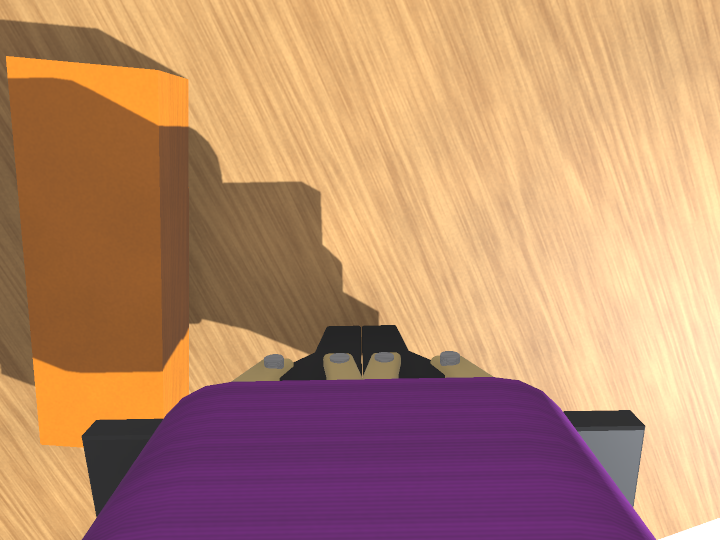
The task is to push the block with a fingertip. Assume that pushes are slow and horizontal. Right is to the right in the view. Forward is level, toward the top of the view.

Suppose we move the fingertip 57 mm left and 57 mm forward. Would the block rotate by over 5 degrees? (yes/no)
yes

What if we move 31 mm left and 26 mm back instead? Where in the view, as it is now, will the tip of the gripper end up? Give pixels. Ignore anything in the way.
(258, 428)
